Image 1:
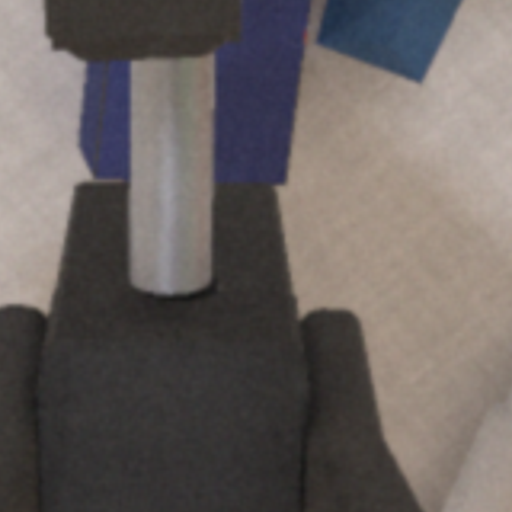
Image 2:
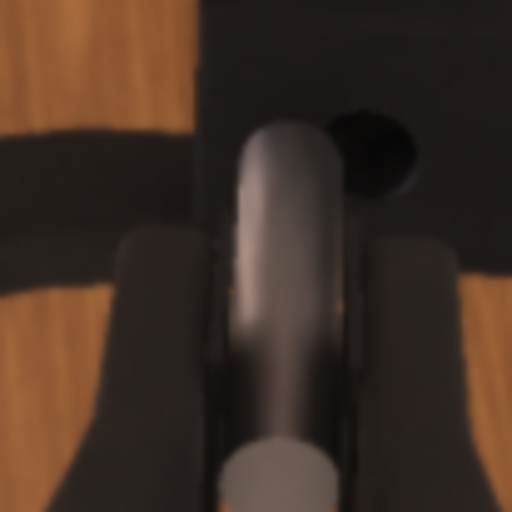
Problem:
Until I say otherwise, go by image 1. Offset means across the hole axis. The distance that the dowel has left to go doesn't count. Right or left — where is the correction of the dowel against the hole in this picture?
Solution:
Right

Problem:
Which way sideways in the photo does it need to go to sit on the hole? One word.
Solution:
right

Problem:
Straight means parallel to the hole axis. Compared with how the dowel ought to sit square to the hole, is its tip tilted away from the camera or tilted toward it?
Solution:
Toward it

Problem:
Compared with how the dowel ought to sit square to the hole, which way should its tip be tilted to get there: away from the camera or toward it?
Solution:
Away from the camera

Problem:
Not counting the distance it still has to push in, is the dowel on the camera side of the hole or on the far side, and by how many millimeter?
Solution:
On the camera side, 5 mm.

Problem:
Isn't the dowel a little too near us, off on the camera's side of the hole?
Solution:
Yes
